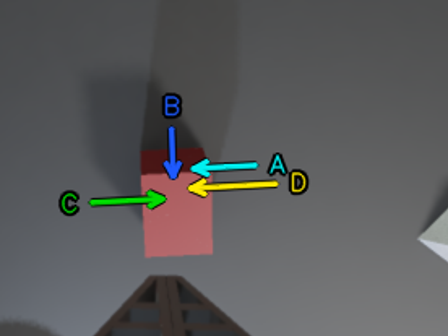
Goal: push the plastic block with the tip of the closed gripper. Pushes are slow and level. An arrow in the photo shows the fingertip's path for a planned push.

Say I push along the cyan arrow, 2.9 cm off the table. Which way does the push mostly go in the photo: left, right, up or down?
left

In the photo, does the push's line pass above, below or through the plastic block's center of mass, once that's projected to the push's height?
Above it

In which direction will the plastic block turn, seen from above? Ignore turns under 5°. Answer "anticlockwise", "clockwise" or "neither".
anticlockwise
